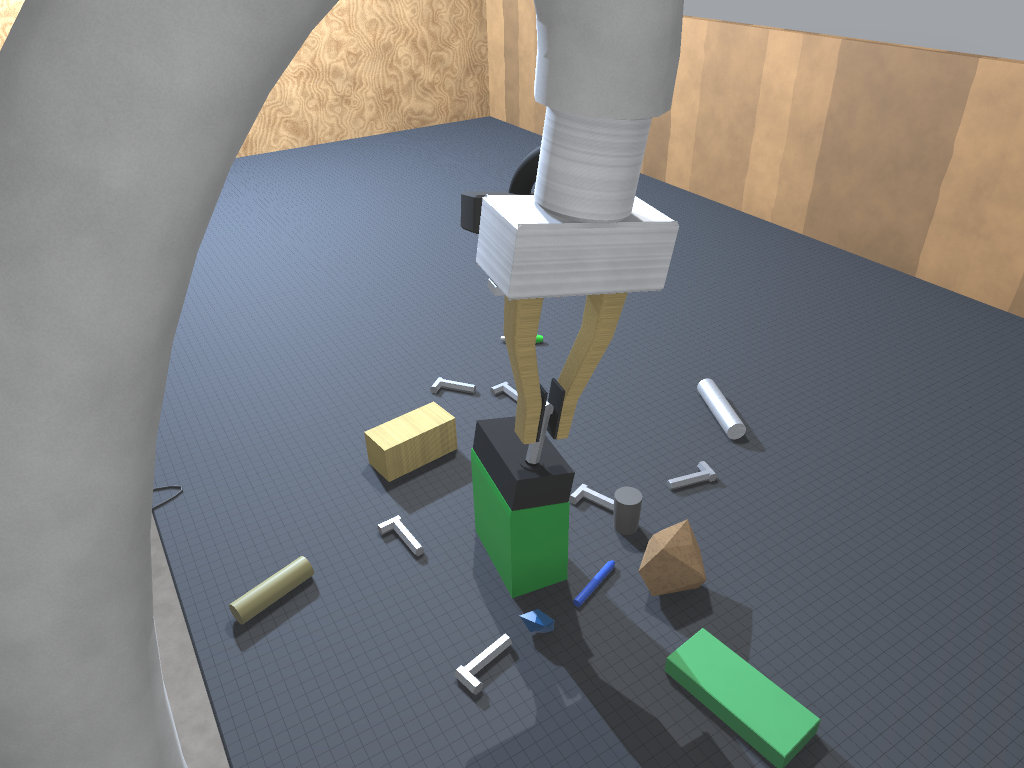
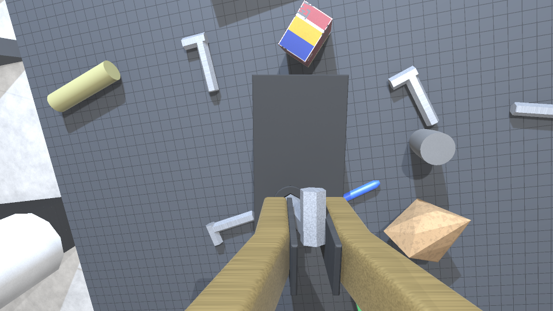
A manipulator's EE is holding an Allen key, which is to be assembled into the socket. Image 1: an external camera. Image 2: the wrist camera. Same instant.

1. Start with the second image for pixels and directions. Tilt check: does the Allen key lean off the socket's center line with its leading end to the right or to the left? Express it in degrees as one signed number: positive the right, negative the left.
-8
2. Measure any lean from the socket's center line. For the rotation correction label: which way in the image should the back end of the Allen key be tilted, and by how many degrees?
Left, 8°
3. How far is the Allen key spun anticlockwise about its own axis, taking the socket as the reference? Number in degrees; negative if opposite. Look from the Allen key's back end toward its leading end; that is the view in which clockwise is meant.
0
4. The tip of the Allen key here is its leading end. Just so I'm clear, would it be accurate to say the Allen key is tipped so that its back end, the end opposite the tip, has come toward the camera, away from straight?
Yes
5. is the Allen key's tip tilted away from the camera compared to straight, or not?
yes
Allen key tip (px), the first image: [531, 461]
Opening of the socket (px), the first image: [531, 462]
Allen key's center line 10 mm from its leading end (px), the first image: [535, 448]
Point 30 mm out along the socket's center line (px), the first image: [538, 425]
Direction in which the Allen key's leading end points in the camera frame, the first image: [-0.20, 0.92, 0.33]
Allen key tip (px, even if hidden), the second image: [290, 203]
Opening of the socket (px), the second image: [290, 202]
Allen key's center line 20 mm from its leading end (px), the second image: [299, 214]
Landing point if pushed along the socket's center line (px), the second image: [290, 202]
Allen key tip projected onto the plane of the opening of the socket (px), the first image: [531, 462]
